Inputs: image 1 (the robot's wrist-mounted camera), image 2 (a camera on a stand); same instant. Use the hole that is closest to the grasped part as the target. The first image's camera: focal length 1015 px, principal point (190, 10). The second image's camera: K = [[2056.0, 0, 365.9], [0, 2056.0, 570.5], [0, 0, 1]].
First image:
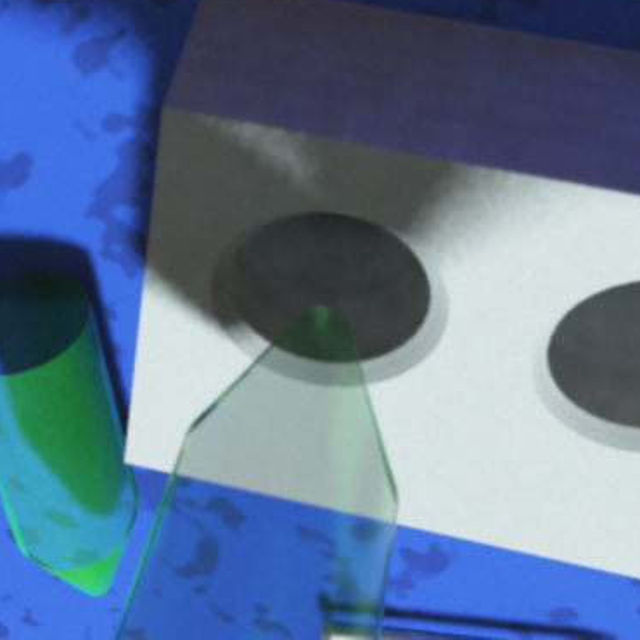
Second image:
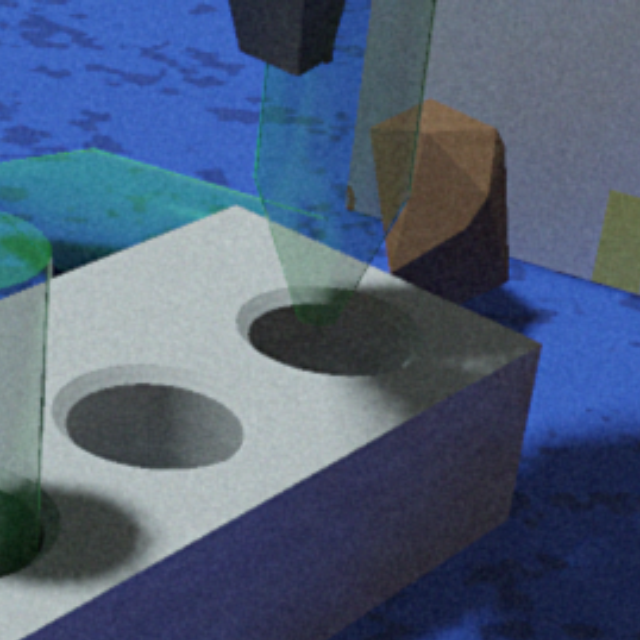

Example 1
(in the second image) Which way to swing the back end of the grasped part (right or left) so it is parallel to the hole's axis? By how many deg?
1° right
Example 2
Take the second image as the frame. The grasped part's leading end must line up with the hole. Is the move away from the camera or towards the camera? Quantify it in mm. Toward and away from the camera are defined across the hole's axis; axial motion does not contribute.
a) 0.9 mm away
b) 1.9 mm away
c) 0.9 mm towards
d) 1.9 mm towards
c
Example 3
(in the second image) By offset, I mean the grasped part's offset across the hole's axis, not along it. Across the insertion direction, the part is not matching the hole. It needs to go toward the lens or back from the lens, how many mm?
Toward the lens, 0.9 mm.
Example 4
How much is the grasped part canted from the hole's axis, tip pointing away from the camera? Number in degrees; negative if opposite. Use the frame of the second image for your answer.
-8
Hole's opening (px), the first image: (327, 302)
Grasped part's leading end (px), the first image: (325, 323)
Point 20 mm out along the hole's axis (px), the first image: (308, 537)
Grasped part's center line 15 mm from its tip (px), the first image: (282, 495)
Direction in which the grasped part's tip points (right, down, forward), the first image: [0.29, -0.53, 0.80]
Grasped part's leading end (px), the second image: (316, 319)
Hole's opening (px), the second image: (330, 329)
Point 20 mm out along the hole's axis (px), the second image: (355, 138)
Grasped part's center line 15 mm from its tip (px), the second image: (334, 170)
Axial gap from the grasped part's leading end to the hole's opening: 0.4 mm
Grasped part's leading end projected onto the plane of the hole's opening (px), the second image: (315, 323)
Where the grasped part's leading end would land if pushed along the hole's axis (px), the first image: (325, 319)
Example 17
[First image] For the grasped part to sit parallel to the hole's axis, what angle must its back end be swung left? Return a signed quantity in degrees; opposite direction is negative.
-7
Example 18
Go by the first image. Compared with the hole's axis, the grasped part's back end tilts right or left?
Left
